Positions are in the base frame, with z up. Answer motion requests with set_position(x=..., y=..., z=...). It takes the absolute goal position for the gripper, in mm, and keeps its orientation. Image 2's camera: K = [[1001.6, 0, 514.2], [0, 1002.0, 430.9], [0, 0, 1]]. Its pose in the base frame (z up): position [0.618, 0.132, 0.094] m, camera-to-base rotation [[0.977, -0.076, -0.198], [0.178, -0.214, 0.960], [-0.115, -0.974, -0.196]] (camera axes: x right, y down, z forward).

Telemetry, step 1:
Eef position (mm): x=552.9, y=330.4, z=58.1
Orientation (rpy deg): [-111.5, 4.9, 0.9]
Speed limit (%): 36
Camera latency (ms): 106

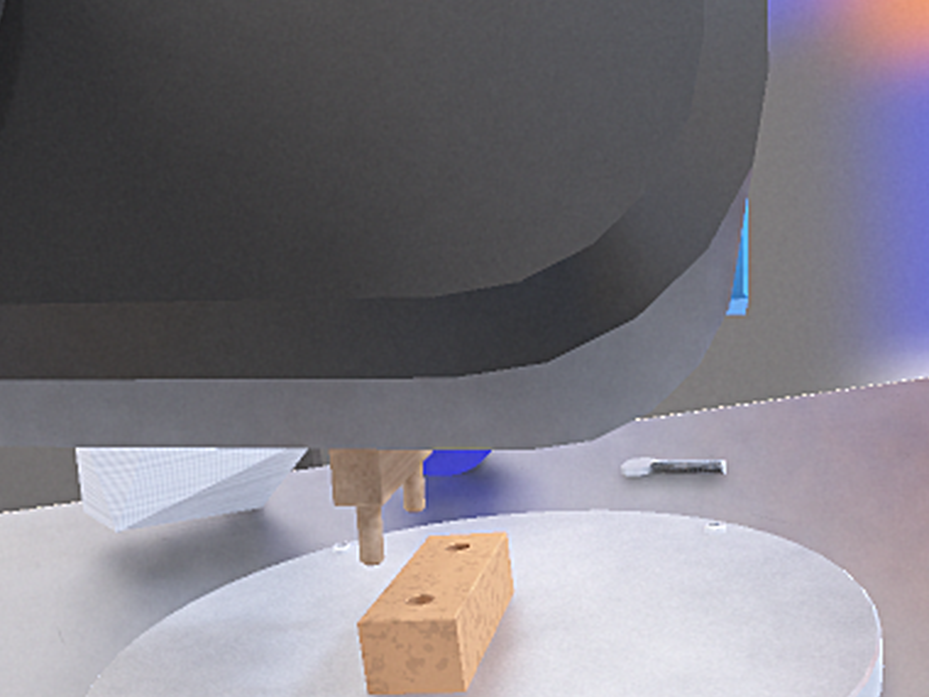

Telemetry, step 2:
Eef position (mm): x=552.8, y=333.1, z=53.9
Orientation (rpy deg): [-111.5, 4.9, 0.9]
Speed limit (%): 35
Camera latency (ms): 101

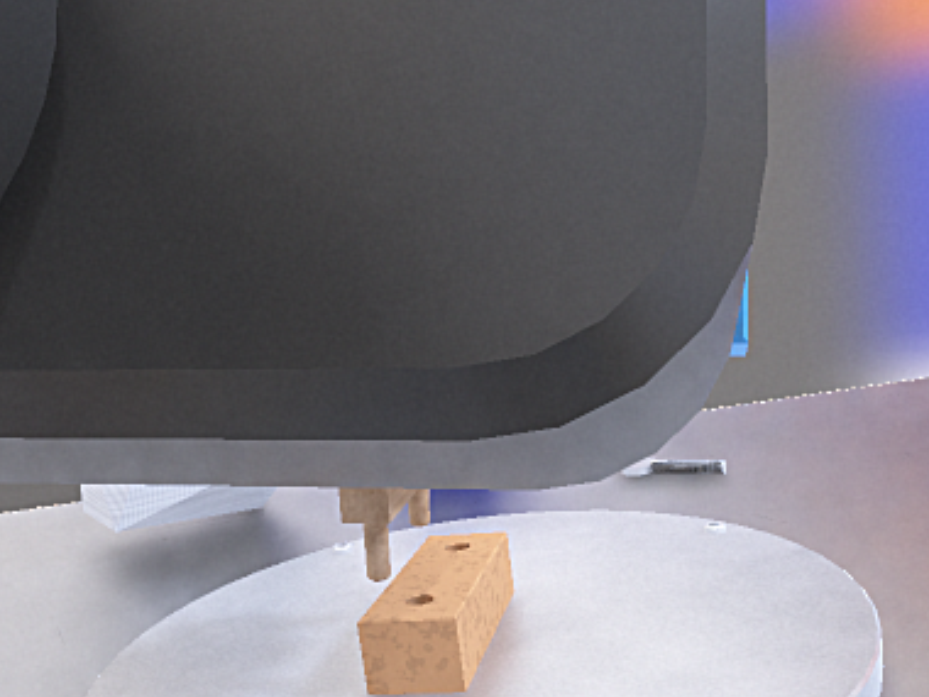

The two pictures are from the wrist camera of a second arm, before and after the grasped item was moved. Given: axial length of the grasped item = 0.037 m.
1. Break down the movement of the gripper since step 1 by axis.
x=-0.1, y=2.7, z=-4.2
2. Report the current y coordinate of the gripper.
333.1 mm
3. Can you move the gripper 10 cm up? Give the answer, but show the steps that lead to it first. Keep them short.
Now at x=552.8, y=333.1, z=53.9
Move by x=0.0, y=0.0, z=100.0
x: 552.8 + 0.0 = 552.8
y: 333.1 + 0.0 = 333.1
z: 53.9 + 100.0 = 153.9
Final answer: set_position(x=552.8, y=333.1, z=153.9)
